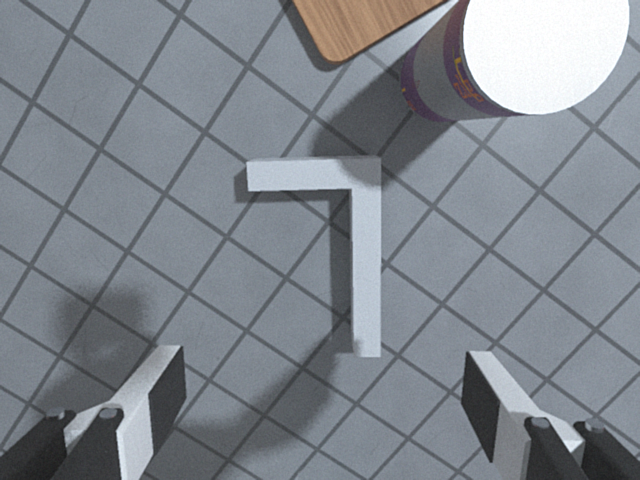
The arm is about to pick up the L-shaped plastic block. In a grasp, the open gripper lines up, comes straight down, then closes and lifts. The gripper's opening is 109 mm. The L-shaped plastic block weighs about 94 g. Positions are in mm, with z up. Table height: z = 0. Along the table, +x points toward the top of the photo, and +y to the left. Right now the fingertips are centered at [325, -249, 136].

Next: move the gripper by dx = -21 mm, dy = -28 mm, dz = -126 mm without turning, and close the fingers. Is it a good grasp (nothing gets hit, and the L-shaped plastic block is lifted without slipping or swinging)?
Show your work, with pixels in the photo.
Open fingertips: [286, 302] and [446, 304]
Their height above the table: 10 mm
Way in: clear.
The fingers overlap it by 23 mm from their tips.
Width at the pads: 17 mm
Once gripped, the pads press on it head-on.
Weight: about 94 g
Center of mass: [344, 229], 55 mm horizontally from the middle of where it's gripped
The pads can hold that.
Answer: Yes.

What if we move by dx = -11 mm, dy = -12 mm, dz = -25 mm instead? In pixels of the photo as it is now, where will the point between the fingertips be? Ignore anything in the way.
[351, 368]

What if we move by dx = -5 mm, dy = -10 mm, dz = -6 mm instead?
[347, 378]
